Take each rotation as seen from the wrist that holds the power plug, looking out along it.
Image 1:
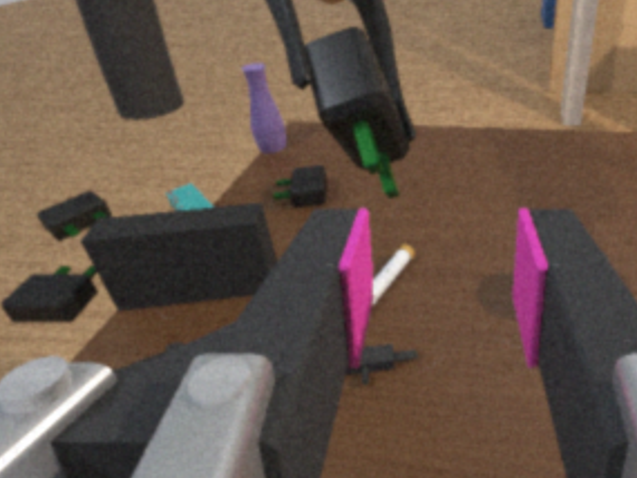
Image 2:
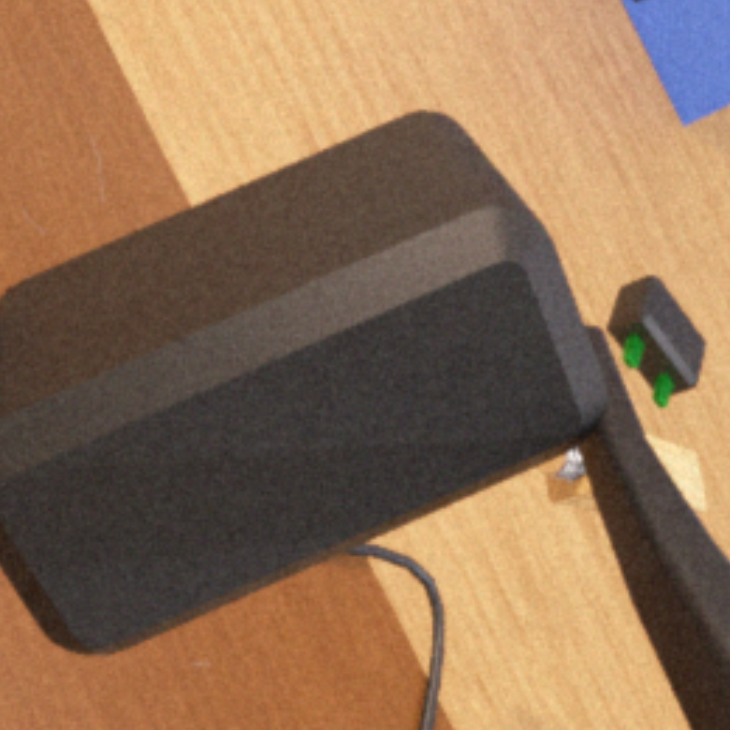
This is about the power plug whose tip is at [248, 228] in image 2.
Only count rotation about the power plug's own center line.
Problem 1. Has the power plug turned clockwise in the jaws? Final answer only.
no

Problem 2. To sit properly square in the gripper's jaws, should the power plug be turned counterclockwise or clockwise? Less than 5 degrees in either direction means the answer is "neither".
clockwise
